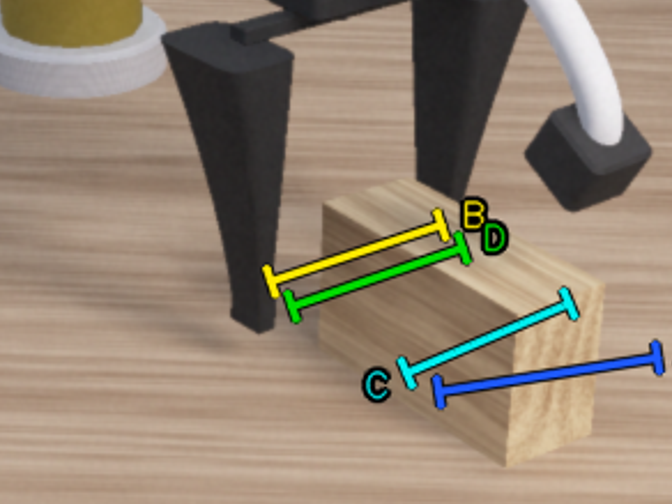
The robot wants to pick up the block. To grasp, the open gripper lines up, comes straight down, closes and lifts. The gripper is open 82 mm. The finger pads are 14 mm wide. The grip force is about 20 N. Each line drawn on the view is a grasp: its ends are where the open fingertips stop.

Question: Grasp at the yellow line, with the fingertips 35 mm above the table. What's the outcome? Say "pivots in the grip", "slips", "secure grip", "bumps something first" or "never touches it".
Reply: secure grip
